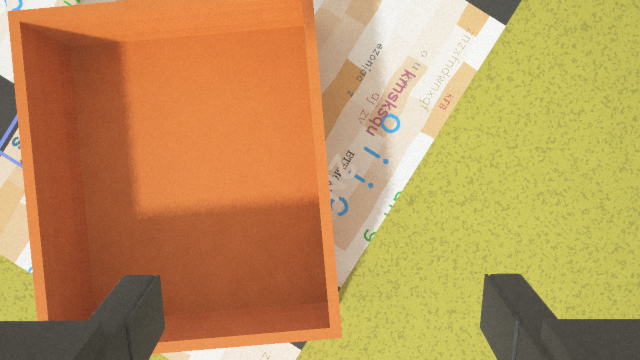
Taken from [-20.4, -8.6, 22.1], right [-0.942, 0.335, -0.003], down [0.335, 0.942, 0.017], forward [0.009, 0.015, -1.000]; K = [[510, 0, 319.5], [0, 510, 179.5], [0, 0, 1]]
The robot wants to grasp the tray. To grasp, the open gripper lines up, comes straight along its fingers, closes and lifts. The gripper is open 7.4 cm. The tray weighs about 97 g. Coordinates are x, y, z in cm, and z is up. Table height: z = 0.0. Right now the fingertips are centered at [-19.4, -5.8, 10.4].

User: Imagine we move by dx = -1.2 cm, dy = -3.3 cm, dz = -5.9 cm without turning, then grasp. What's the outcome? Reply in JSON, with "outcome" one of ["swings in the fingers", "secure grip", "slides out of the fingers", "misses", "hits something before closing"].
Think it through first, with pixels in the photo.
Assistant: Open fingertips: [215, 157] and [429, 156]
Their height above the table: 4.5 cm
Way in: clear.
Between the pads: nothing. They close 0.4 cm short of it.
Answer: {"outcome": "misses"}

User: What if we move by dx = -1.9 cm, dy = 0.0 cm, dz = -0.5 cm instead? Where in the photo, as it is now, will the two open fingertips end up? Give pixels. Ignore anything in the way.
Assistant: [241, 271] and [549, 270]

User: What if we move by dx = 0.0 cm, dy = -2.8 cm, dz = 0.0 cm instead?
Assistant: [121, 188] and [441, 186]

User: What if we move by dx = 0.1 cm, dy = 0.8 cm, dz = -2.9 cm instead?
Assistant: [200, 302] and [456, 301]

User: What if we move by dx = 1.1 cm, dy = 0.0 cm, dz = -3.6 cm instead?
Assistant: [167, 283] and [411, 282]

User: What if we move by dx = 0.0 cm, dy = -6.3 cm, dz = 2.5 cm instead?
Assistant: [2, 9] and [411, 7]

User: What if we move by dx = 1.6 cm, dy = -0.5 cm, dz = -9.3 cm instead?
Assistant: [191, 244] and [370, 244]

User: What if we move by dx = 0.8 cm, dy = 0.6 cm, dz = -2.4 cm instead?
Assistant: [170, 310] and [435, 309]
